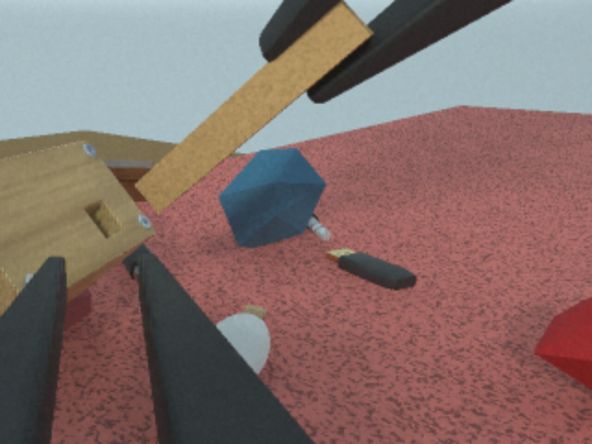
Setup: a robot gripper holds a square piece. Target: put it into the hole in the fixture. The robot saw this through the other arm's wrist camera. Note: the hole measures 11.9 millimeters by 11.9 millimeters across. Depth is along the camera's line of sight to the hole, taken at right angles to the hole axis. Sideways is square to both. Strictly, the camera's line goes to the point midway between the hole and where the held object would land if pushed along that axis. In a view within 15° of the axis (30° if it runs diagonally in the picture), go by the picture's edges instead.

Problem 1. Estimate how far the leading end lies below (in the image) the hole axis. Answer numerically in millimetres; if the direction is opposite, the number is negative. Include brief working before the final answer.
Leading end at (153, 194), hole at (105, 218)
Gap along the axis ≈ 20.0 mm
Pushed straight in, it lands at (112, 229)
Its miss has a component of 13.2 px toward the bottom of the picture
Scale that way ≈ 3.02 px/mm
Offset = 13.2 / 3.02 = 4.4 mm
So: +4.4
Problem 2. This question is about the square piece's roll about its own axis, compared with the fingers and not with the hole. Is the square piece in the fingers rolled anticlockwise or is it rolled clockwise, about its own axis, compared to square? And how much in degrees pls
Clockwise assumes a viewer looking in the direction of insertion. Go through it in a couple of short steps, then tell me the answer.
Across its leading end, its midline runs from (142, 180) to (165, 208)
Square in the fingers, that would run from (139, 184) to (167, 204)
So it's rolled about 31° clockwise
So: clockwise, 31°
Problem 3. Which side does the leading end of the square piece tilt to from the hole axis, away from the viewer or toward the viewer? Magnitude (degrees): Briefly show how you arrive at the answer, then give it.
If it were straight, the square piece would be seen about 63° from end-on
It's seen about 62° from end-on
Its tail end leans 63 - 62 = 1° toward the viewer, so its leading end points away from the viewer
So: away, 1°
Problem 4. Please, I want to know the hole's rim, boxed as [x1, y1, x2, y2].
[85, 200, 124, 237]
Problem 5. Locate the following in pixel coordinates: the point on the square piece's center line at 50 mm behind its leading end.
(281, 82)
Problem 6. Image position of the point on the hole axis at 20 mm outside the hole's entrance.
(145, 183)
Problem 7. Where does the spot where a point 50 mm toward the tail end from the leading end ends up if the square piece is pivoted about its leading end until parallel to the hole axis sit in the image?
(283, 83)
